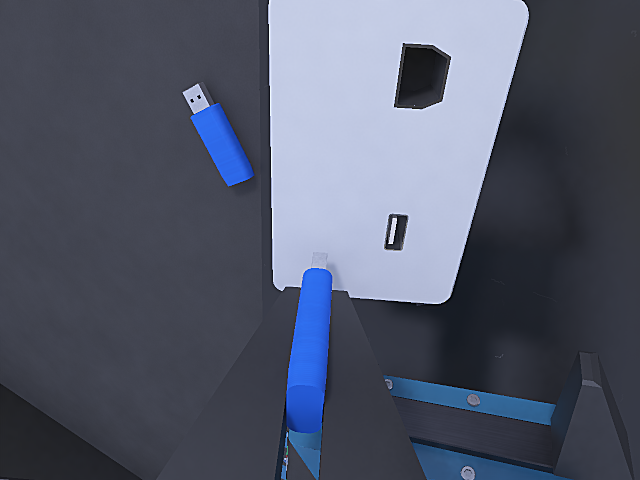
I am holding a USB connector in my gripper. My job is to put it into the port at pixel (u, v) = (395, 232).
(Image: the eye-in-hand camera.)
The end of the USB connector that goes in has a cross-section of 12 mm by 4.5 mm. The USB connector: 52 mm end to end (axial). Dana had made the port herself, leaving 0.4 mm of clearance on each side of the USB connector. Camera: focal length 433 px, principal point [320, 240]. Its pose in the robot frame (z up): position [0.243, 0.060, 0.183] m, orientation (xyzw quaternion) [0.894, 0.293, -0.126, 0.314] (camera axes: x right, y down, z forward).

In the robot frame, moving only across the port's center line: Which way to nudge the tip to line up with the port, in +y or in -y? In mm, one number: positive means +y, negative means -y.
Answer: 20
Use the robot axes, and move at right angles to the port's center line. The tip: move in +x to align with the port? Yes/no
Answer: Yes
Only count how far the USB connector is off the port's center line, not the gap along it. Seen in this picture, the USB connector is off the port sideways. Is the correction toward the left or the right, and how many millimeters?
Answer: Toward the right, 24 mm
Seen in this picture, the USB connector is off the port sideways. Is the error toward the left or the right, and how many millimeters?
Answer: Toward the left, 24 mm
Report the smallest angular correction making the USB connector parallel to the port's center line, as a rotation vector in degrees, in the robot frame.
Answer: [0, 0, 0]
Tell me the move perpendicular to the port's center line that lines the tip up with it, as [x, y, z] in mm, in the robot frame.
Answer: [14.2, 20.2, -8.1]
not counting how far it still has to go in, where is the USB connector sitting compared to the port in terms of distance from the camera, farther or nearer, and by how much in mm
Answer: farther, 9 mm
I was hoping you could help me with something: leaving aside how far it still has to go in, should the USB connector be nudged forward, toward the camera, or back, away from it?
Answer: forward
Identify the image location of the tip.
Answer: [319, 267]
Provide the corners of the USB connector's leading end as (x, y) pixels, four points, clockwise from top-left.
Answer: [313, 251], [327, 252], [325, 282], [311, 281]
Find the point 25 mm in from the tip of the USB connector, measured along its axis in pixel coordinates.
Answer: [313, 322]
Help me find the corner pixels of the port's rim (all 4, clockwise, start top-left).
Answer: [390, 214], [407, 215], [401, 250], [384, 248]
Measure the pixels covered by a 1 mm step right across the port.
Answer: 3.2
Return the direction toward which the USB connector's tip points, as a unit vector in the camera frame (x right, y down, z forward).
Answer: [0.06, -0.55, 0.83]
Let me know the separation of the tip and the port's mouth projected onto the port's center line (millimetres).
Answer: 5
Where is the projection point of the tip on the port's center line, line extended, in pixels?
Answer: [397, 241]
